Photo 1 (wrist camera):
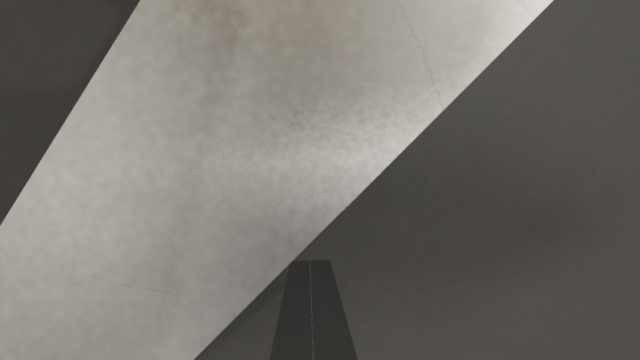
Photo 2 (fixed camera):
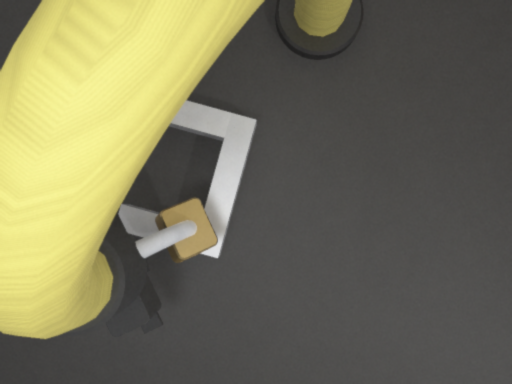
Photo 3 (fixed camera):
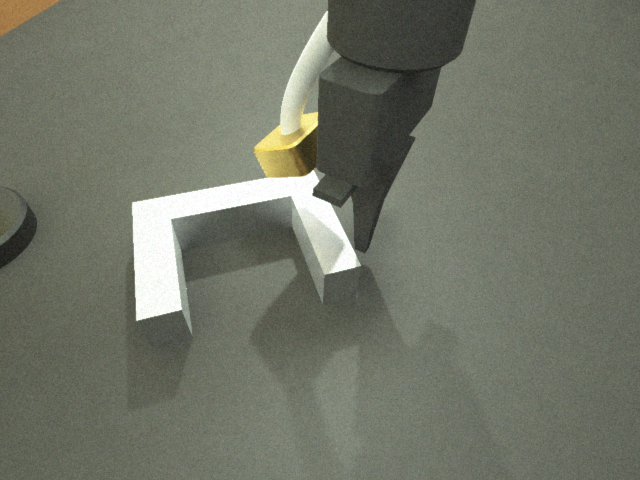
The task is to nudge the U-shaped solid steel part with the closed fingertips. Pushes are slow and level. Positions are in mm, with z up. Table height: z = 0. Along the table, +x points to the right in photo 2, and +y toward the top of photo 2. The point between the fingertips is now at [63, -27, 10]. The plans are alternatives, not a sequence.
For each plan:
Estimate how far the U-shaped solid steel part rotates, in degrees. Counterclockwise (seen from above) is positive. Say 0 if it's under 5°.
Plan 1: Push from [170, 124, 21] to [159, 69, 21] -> -13
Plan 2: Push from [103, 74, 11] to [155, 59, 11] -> -13
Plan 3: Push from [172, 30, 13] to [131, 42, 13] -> 0
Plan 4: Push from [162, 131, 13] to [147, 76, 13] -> -8
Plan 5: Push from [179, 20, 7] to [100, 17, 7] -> -30
